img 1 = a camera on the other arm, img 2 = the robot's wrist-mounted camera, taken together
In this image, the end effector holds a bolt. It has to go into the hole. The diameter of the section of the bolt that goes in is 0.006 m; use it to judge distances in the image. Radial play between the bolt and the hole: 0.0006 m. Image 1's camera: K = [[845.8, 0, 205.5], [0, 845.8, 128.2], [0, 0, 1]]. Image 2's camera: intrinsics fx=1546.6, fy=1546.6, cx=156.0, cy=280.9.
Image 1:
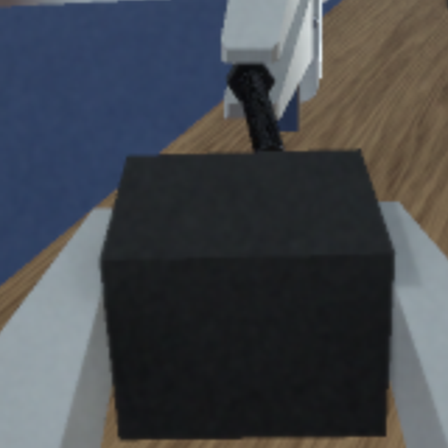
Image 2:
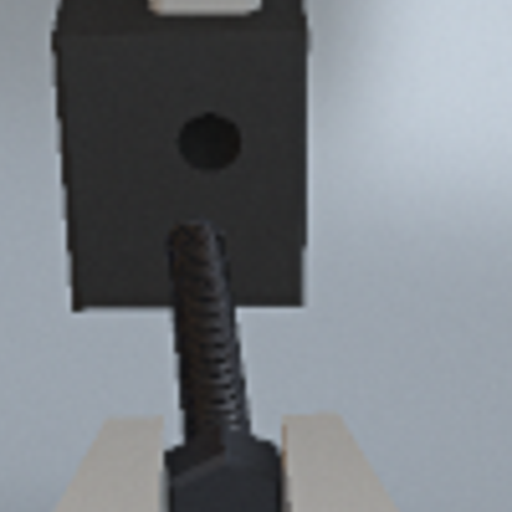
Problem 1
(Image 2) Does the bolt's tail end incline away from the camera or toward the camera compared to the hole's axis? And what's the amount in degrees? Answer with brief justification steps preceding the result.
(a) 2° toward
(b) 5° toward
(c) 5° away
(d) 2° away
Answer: Leading end at [194, 240]
30 mm back along its center line: [217, 438]
If it were straight, that would be at [193, 415]
The difference has a component of 23.5 px away from the camera
At about 9.66 px/mm, that's 23.5 / 9.66 = 2.4 mm
Its tail end leans asin(2.4 / 30) = 5° that way, so its leading end points toward the camera
Answer: c
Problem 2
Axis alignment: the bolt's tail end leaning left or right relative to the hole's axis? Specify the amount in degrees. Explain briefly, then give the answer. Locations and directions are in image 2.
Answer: Leading end at [194, 240]
30 mm back along its center line: [217, 438]
If it were straight, that would be at [193, 415]
The difference has a component of 24.5 px right
At about 11.9 px/mm, that's 24.5 / 11.9 = 2.1 mm
Its tail end leans asin(2.1 / 30) = 4° that way, so its leading end points left
Answer: Right, 4°
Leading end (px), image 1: [271, 158]
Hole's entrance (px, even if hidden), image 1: [275, 212]
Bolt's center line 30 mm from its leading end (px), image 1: [253, 91]
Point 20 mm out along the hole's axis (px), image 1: [270, 157]
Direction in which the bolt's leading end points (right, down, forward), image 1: [0.06, 0.45, -0.89]
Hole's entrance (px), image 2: [209, 142]
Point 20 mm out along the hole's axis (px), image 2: [210, 227]
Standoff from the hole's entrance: 23.0 mm
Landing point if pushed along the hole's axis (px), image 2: [195, 141]
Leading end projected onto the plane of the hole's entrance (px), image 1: [277, 220]
